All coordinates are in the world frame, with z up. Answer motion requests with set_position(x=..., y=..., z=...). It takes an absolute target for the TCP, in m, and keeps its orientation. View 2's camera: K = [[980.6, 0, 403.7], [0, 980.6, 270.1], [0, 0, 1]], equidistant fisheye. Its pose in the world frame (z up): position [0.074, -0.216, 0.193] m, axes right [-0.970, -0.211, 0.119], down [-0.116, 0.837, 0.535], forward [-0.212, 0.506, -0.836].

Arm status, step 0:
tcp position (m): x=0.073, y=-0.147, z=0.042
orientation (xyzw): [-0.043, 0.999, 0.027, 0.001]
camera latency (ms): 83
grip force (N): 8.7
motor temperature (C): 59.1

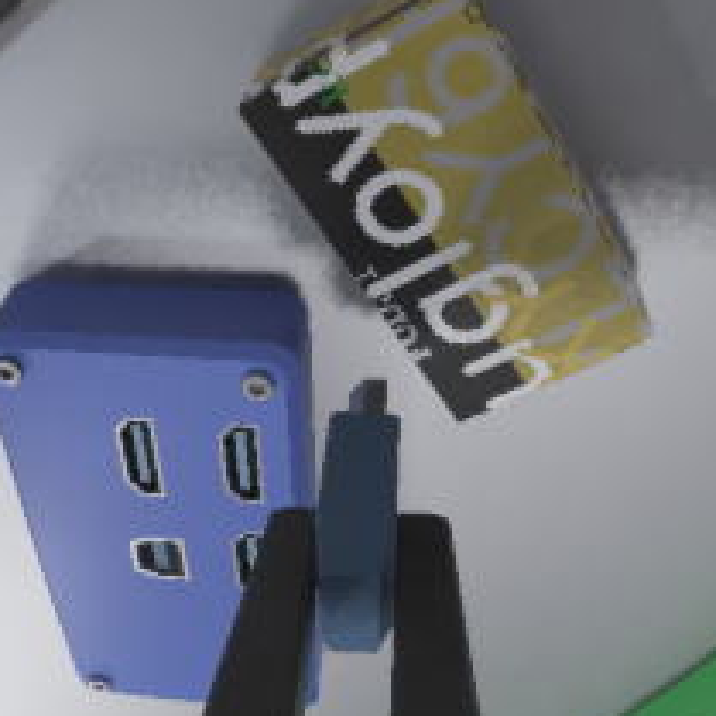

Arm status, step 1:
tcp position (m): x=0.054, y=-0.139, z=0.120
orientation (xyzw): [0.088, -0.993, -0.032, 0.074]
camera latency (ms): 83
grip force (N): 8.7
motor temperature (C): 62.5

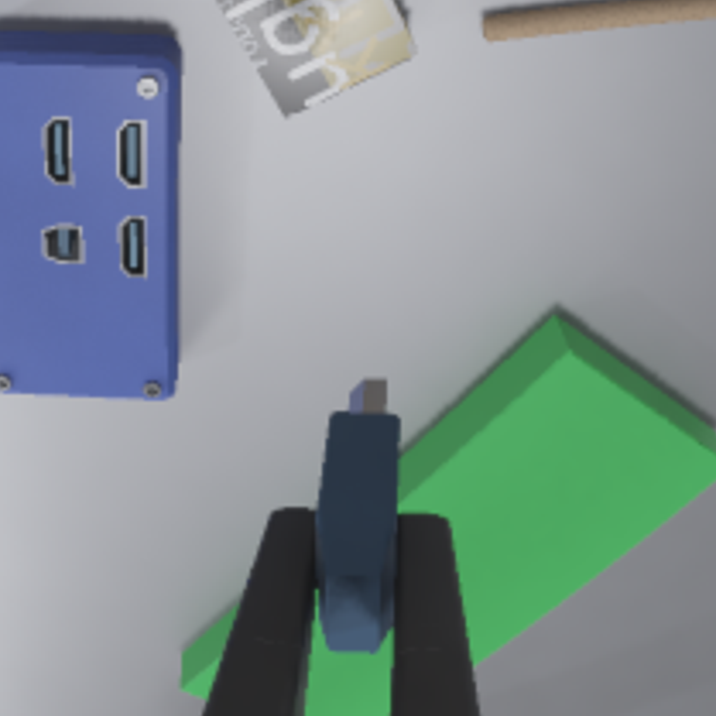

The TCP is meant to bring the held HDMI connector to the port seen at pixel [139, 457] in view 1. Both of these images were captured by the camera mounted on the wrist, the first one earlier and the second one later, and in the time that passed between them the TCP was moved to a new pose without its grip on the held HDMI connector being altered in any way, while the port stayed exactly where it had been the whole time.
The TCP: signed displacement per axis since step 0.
x=-0.019, y=0.008, z=0.078
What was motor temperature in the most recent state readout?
62.5 C
